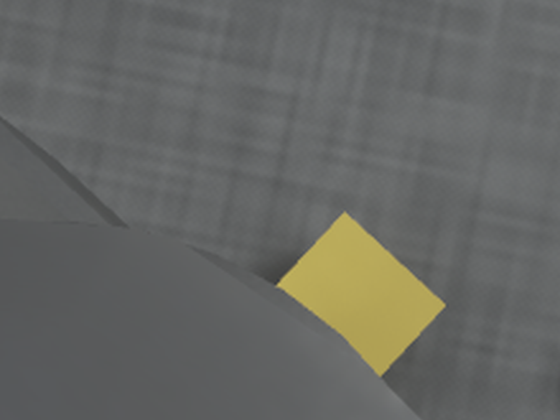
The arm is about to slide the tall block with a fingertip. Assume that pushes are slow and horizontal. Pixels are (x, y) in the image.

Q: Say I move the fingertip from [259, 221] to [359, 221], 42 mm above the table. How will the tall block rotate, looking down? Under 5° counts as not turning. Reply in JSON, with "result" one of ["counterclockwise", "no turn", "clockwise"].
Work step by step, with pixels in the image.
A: In the image, it goes mostly right.
The center of mass is at [343, 314].
The push's line passes above the center of mass.
Pushing right, above the center of mass, turns it clockwise.
Answer: {"result": "clockwise"}
